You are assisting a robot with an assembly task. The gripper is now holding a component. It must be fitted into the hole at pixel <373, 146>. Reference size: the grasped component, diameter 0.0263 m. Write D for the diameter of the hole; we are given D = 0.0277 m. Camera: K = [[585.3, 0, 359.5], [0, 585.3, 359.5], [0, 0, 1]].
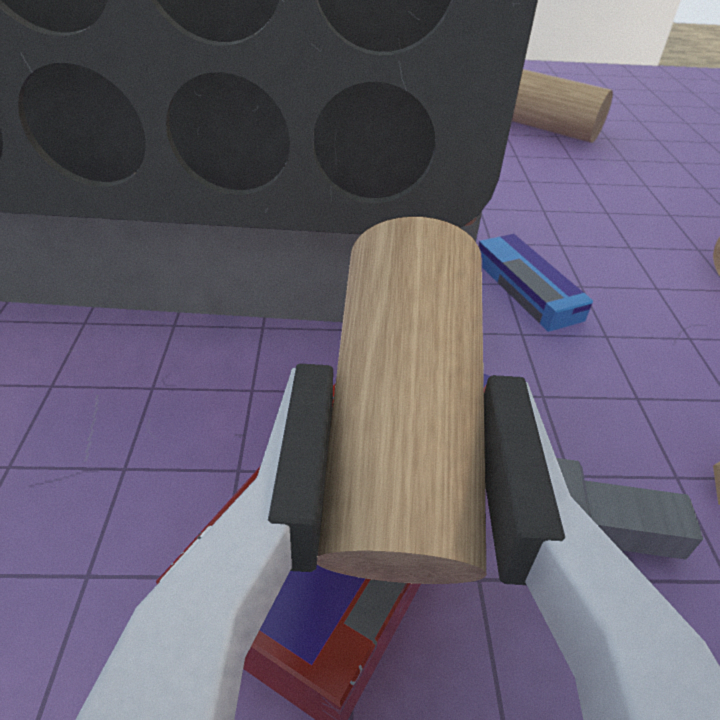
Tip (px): [415, 262]
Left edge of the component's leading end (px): [351, 259]
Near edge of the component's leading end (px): [416, 217]
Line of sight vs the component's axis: 51.4 degrees
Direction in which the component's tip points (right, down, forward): [0.09, -0.87, 0.48]
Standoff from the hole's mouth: 29 mm
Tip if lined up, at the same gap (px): [370, 208]
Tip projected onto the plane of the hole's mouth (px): [411, 196]
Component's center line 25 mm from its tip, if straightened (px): [419, 342]

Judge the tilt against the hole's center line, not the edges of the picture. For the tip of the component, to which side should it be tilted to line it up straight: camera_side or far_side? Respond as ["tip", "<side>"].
["tip", "far_side"]

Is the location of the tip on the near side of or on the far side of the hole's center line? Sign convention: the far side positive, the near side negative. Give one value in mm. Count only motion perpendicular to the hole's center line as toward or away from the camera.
12

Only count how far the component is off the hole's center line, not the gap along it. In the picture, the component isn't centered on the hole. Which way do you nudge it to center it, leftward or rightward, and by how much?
Leftward, 9 mm

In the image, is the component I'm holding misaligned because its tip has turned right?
Yes

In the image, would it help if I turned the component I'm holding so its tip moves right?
No
